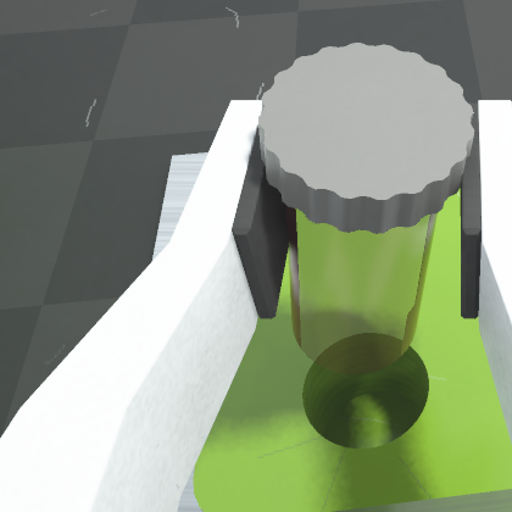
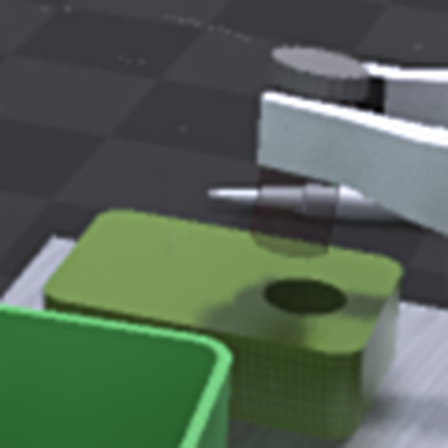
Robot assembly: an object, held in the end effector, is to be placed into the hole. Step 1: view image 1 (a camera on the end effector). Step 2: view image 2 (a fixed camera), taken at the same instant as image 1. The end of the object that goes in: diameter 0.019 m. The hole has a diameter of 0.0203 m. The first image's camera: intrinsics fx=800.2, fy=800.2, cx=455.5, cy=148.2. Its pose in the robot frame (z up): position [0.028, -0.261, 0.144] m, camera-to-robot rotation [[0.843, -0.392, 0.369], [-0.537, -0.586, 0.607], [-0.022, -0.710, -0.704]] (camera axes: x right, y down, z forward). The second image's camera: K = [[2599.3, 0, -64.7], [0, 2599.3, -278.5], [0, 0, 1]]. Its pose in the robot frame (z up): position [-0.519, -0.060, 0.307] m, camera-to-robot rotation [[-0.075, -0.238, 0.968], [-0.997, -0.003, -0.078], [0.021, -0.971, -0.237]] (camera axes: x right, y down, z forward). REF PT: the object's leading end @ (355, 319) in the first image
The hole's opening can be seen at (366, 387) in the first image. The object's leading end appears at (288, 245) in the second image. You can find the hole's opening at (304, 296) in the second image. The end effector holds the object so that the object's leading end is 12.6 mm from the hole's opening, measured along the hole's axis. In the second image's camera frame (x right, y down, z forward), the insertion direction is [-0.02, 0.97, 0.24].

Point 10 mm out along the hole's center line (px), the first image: (359, 354)
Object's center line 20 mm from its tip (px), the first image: (359, 245)
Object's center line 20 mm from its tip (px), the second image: (302, 165)
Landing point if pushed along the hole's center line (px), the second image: (285, 293)
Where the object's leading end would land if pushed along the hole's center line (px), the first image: (363, 362)
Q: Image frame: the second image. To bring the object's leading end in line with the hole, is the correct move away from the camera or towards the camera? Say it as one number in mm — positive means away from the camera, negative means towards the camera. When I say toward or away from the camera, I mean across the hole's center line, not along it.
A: -0.8
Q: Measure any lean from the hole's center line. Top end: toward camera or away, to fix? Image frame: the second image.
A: toward
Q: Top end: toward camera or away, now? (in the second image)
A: away
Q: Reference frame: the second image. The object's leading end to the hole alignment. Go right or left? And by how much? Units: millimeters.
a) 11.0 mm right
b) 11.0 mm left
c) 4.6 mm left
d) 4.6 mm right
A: d
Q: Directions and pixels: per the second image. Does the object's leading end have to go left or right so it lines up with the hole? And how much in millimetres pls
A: 4.6 mm right
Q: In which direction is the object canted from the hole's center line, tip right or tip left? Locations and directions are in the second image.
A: Left
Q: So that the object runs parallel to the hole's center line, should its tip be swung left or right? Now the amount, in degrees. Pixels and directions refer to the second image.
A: 6.4° right
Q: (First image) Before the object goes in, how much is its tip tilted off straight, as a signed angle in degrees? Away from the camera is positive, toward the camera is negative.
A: +5.9°
